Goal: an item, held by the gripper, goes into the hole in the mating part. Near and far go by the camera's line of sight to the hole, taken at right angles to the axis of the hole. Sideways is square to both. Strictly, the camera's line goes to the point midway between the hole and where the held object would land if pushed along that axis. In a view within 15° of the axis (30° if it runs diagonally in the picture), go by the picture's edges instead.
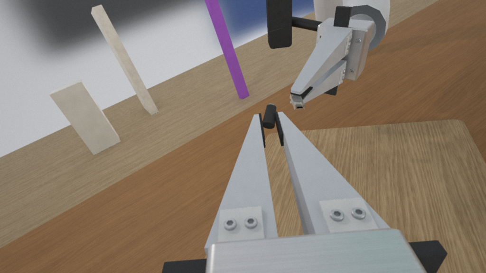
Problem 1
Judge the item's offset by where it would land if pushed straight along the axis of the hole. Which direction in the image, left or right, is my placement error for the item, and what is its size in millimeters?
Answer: Left, 19.8 mm
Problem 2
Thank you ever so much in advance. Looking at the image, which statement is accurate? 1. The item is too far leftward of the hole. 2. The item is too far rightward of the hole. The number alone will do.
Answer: 1
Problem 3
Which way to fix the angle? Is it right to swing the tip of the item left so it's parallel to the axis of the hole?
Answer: yes
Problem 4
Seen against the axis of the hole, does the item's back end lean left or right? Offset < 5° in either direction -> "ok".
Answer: left
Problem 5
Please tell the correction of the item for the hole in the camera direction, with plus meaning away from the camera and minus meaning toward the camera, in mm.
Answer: +12.0 mm
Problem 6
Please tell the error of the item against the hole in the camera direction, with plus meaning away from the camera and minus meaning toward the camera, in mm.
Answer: -12.0 mm
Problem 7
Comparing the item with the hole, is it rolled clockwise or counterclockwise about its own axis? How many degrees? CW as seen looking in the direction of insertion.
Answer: Can't tell exactly from this view: somewhere between 27.0° clockwise and 20.0° counterclockwise. I'd look again from closer, or from another side.
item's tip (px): (271, 104)
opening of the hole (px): (299, 107)
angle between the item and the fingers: 11.0°
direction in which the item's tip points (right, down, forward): [0.17, -0.55, 0.81]
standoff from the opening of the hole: 1.0 mm
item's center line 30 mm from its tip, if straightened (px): (276, 123)
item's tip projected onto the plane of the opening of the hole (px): (271, 103)
